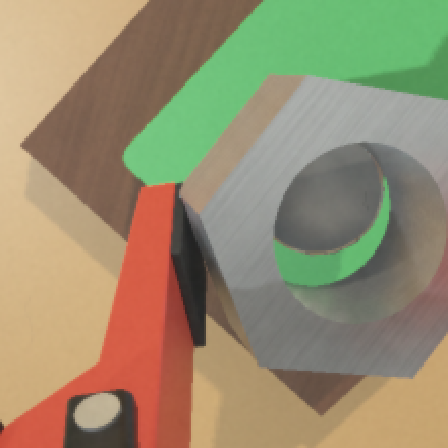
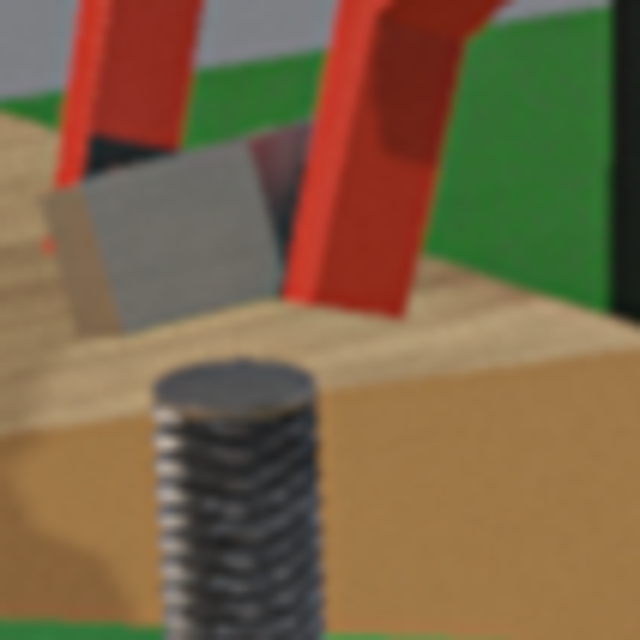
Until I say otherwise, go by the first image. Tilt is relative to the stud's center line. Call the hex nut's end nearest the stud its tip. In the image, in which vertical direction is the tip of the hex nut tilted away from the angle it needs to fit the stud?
Down
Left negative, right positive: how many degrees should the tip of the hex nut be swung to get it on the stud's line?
17°
